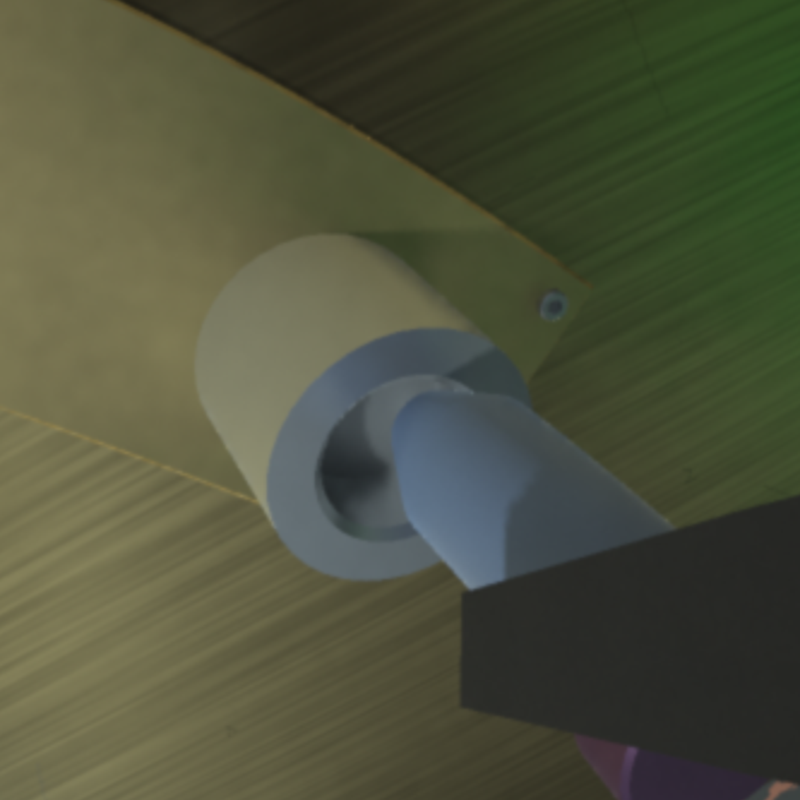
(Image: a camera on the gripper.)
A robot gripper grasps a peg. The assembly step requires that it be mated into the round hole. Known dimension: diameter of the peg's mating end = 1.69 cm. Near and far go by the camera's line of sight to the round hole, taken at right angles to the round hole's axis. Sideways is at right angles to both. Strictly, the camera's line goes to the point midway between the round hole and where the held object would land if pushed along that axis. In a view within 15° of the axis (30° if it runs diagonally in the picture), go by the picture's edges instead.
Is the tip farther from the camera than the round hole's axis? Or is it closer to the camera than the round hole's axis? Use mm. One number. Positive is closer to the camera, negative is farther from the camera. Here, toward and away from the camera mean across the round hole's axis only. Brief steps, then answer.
Tip at [429, 430], round hole at [405, 461]
Gap along the axis ≈ 1.6 mm
Pushed straight in, it lands at [423, 422]
Its miss has a component of 18.7 px closer to the camera
Scale that way ≈ 6.97 px/mm
Offset = 18.7 / 6.97 = 2.7 mm
So: 2.7
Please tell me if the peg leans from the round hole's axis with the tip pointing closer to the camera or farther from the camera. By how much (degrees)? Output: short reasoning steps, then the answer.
If it were straight, the peg would be seen about 41° from end-on
It's seen about 38° from end-on
Its rear end leans 41 - 38 = 3° closer to the camera, so its tip points farther from the camera
So: farther, 3°
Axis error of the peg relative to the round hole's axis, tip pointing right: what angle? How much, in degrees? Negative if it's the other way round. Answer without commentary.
-5
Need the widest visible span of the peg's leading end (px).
85 px
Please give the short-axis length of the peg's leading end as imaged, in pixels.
69 px
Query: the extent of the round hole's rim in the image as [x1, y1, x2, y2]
[325, 384, 481, 533]
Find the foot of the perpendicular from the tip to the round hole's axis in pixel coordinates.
[411, 469]
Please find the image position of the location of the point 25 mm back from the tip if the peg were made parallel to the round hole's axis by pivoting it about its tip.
[545, 571]
